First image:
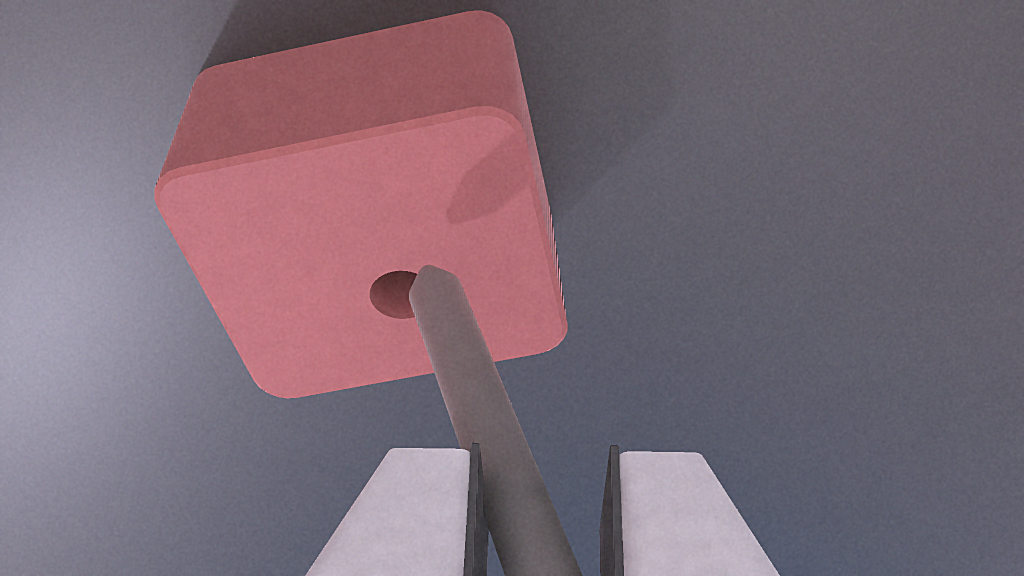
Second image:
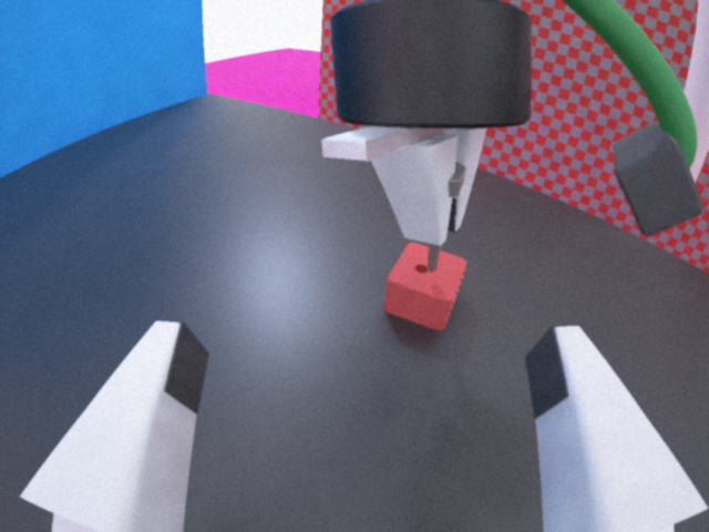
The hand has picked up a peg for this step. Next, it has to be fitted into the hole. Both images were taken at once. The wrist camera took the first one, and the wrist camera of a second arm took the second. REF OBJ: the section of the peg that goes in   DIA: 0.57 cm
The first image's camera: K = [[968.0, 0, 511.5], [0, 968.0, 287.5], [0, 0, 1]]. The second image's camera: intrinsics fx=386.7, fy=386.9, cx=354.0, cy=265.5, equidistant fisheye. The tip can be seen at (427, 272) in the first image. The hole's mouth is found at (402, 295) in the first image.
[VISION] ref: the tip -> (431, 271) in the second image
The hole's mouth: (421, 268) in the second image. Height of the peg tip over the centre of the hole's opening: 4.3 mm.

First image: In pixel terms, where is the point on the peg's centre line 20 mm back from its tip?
(478, 404)
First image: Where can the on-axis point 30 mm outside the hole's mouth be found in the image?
(393, 511)
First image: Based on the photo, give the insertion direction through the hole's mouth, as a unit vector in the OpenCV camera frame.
[-0.06, -0.66, 0.75]
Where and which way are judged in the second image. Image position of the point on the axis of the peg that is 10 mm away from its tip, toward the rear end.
(433, 258)
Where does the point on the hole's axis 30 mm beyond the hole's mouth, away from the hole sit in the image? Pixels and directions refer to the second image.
(431, 221)
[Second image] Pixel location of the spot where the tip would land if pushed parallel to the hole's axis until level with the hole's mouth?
(430, 277)
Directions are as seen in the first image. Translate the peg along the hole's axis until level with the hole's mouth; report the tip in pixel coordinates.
(428, 246)
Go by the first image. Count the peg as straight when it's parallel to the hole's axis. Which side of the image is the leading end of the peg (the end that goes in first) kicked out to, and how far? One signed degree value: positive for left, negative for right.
13.9°
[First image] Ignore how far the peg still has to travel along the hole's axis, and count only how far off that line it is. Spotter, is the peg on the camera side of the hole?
Yes
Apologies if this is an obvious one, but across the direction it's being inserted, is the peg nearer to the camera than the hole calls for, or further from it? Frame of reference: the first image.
nearer
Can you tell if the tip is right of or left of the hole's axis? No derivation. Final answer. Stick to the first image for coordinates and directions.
right
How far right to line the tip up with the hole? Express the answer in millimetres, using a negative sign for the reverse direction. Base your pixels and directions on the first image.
-2.8
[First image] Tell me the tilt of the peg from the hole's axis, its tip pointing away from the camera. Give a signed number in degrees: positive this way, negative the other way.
1.4
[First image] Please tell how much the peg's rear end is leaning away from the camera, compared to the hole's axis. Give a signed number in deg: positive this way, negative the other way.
-1.4
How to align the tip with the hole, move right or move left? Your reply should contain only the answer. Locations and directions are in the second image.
left
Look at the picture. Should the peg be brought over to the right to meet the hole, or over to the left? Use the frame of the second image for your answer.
left
